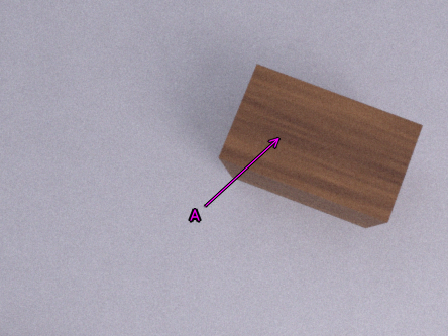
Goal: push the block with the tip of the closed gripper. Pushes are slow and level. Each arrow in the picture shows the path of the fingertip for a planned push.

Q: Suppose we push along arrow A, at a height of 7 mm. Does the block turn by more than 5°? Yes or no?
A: Yes
